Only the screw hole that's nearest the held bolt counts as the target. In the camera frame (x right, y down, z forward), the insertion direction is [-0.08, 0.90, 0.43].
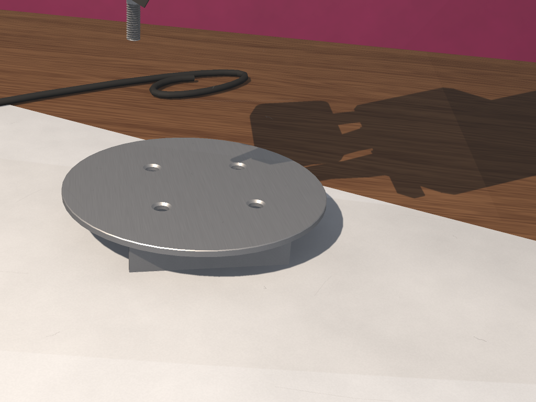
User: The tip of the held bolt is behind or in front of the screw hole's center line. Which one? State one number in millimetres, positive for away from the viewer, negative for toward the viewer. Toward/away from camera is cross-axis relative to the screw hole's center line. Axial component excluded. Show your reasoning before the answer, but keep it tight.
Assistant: Lower end at (133, 39), screw hole at (161, 206)
Gap along the axis ≈ 78.2 mm
Pushed straight in, it lands at (132, 204)
Its miss has a component of 2.2 px away from the viewer
Scale that way ≈ 0.95 px/mm
Offset = 2.2 / 0.95 = 2.3 mm
Answer: 2.3
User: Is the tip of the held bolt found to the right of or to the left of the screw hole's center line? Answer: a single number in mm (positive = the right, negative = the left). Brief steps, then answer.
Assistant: Lower end at (133, 39), screw hole at (161, 206)
Gap along the axis ≈ 78.2 mm
Pushed straight in, it lands at (132, 204)
Its miss has a component of 29.1 px to the left
Scale that way ≈ 2.16 px/mm
Offset = 29.1 / 2.16 = 13.5 mm
Answer: -13.5
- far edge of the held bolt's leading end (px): (133, 37)
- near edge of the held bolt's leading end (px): (133, 41)
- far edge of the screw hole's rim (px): (161, 203)
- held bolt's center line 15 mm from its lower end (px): (133, 3)
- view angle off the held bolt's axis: 73°
